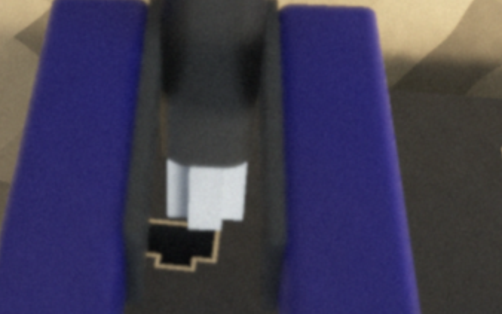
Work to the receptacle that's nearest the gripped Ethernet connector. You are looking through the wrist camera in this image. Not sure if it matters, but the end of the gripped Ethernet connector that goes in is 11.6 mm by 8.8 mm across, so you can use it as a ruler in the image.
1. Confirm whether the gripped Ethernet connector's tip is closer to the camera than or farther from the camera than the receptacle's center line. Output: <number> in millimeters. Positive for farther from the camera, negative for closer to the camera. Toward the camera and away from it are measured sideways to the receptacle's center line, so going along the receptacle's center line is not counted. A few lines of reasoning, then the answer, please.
Leading end at (205, 202), receptacle at (179, 240)
Gap along the axis ≈ 12.6 mm
Pushed straight in, it lands at (204, 256)
Its miss has a component of 15.4 px closer to the camera
Scale that way ≈ 4.53 px/mm
Offset = 15.4 / 4.53 = 3.4 mm
Answer: -3.4

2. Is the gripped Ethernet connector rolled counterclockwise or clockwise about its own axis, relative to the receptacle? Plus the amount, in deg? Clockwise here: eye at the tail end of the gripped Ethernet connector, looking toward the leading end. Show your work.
Across its leading end, its midline runs from (169, 200) to (242, 204)
Matched to the receptacle, that would run from (169, 198) to (241, 206)
So it's rolled about 4° counterclockwise
Answer: Counterclockwise, 4 degrees

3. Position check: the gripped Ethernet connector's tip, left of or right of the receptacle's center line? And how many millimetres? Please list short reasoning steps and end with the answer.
Leading end at (205, 202), receptacle at (179, 240)
Gap along the axis ≈ 12.6 mm
Pushed straight in, it lands at (204, 256)
Its miss has a component of 25.2 px right
Scale that way ≈ 5.95 px/mm
Offset = 25.2 / 5.95 = 4.2 mm
Answer: Right, 4.2 mm

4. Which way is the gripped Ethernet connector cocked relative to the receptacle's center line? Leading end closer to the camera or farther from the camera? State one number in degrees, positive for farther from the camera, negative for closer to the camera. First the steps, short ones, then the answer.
Leading end at (205, 202)
30 mm back along its center line: (211, 63)
If it were straight, that would be at (209, 52)
The difference has a component of 11.0 px closer to the camera
At about 4.33 px/mm, that's 11.0 / 4.33 = 2.5 mm
Its tail end leans asin(2.5 / 30) = 5° that way, so its leading end points farther from the camera
Answer: 5
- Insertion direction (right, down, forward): [0.00, 0.81, 0.59]
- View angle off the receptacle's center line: 42 degrees
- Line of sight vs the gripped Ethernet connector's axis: 40 degrees
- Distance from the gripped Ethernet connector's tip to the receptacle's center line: 5.4 mm
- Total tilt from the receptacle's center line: 5 degrees
